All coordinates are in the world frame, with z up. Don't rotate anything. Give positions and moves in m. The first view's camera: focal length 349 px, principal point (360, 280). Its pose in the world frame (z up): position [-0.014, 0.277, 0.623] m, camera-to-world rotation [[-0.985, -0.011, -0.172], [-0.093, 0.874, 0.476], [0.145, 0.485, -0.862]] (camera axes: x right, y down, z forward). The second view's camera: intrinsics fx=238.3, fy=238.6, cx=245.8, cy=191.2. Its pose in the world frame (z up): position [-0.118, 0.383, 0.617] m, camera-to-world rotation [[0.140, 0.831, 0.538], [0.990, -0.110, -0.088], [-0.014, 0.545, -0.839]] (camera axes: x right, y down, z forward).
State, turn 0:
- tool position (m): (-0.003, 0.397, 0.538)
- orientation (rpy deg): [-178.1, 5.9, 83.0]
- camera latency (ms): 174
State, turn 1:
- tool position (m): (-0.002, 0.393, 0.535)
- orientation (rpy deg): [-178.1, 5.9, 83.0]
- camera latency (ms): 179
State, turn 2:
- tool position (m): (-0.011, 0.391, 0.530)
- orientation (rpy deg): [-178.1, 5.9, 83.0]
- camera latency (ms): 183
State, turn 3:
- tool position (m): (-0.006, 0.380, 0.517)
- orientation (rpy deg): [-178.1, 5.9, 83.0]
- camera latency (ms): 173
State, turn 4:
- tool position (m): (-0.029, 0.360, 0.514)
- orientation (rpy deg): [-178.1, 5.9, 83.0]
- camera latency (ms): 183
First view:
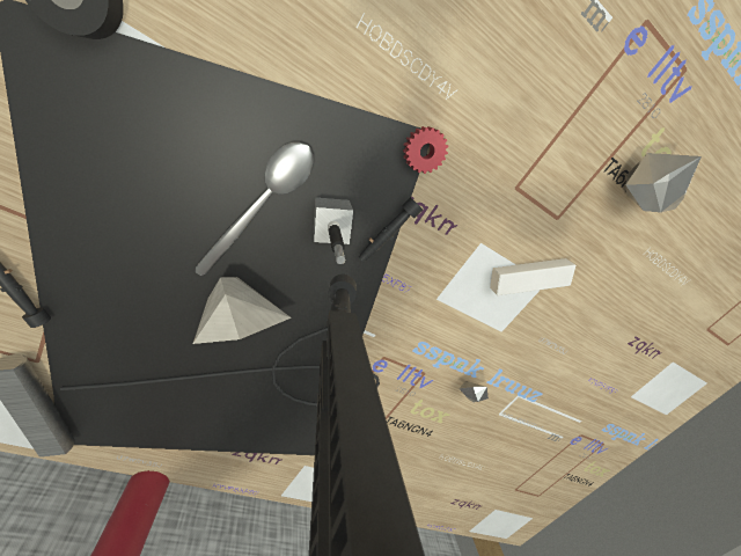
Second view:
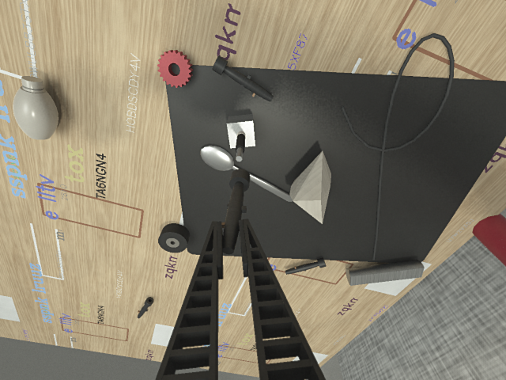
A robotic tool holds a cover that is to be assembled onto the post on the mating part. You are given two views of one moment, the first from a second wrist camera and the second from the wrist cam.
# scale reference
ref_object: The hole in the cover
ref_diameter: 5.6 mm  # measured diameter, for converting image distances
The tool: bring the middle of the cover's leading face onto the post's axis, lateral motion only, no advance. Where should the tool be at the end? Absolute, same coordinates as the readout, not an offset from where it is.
(-0.030, 0.358, 0.514)

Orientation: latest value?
[-178.1, 5.9, 83.0]
